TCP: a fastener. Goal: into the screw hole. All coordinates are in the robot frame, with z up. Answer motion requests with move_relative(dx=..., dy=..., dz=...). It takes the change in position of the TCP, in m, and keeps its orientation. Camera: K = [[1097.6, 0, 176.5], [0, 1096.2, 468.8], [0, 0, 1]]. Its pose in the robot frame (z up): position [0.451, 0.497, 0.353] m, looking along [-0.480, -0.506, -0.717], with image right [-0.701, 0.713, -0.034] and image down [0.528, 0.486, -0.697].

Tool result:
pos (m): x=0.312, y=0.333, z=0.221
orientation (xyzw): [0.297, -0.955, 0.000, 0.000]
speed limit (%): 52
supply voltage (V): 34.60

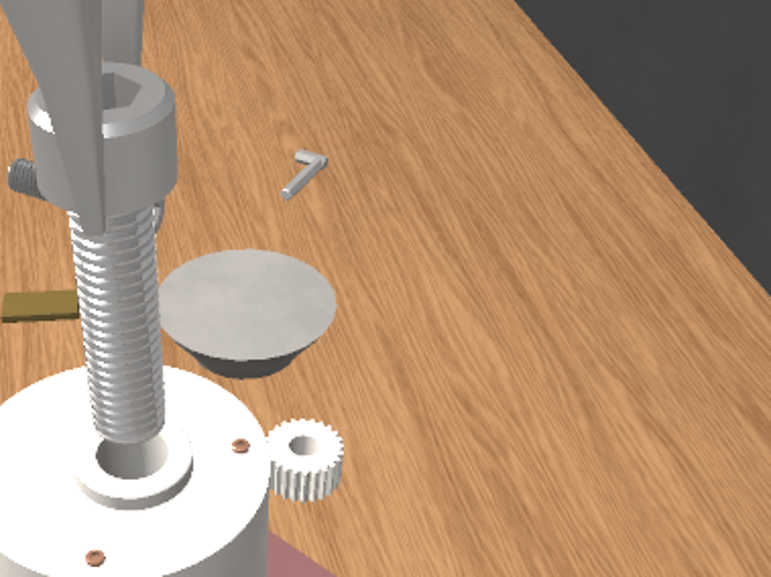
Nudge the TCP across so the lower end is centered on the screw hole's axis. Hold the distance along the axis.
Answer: move_relative(dx=0.000, dy=0.000, dz=0.000)

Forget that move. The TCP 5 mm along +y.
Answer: move_relative(dx=0.000, dy=0.005, dz=0.000)
